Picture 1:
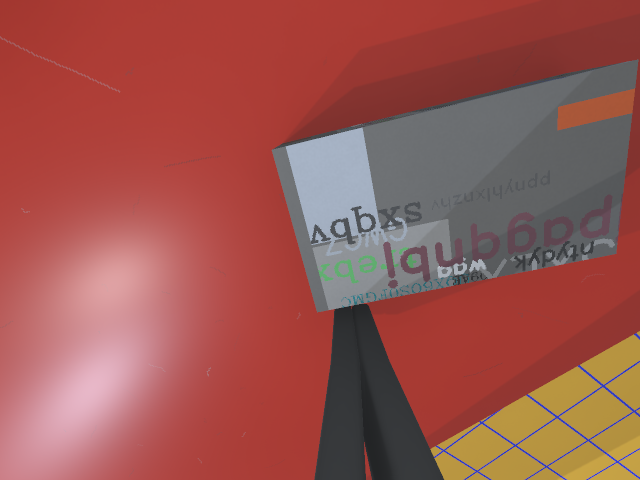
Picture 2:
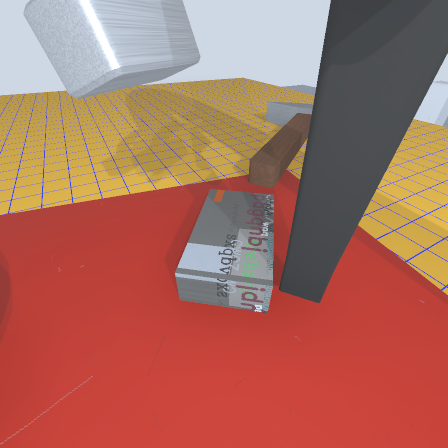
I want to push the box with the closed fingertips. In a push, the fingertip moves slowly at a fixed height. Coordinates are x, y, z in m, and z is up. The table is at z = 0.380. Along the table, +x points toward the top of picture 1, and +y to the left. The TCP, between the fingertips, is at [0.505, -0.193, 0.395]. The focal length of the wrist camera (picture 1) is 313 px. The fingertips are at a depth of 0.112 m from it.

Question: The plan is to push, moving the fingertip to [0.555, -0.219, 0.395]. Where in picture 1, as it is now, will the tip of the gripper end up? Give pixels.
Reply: [443, 192]

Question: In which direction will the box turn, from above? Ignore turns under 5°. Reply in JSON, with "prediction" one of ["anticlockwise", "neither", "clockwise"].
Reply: {"prediction": "clockwise"}
